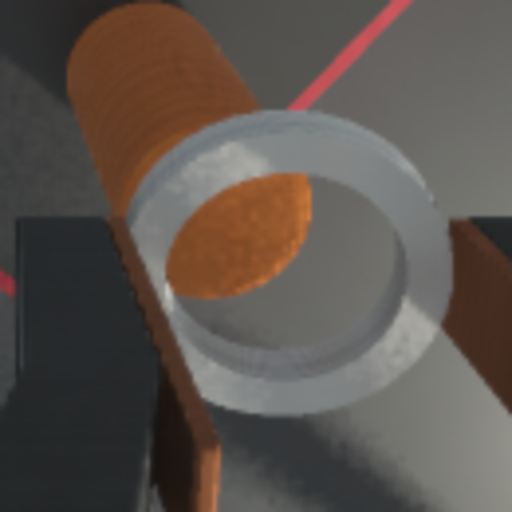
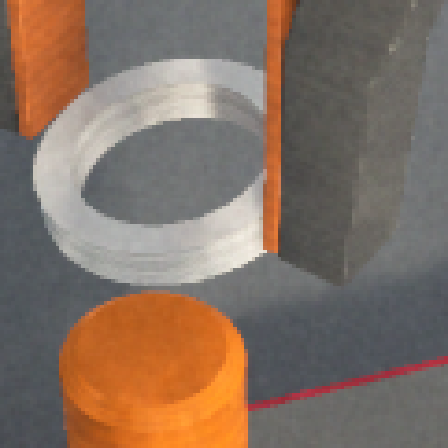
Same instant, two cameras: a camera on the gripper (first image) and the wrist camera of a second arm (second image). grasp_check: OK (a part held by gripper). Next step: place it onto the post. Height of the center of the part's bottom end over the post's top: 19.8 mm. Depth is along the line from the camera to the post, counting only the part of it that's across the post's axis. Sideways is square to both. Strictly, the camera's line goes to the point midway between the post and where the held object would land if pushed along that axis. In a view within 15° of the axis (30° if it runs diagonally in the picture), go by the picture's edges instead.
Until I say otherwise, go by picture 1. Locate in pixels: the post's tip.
[219, 220]
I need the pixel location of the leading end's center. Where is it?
[277, 251]
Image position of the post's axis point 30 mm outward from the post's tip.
[297, 367]
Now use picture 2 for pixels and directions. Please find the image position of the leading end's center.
[179, 186]
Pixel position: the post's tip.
[151, 348]
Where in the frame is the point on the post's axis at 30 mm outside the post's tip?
[137, 148]
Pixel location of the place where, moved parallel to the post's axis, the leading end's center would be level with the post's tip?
[185, 315]
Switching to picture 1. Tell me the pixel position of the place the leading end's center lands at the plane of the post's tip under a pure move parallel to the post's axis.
[228, 167]
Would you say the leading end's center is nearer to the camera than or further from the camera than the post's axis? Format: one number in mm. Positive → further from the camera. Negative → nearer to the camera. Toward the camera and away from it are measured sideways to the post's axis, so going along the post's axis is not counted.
-4.9
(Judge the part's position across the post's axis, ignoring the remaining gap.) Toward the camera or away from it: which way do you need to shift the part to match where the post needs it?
Away
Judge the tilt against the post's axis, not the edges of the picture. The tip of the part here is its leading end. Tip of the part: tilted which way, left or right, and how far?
8° to the right
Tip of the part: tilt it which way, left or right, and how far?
8° to the left
